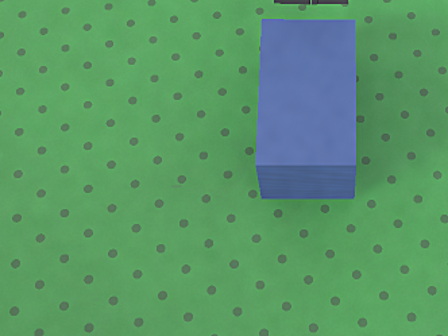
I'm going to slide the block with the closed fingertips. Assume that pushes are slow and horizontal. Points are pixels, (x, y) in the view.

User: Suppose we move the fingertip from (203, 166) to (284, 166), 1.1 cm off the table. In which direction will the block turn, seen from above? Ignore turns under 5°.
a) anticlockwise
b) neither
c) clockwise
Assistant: a
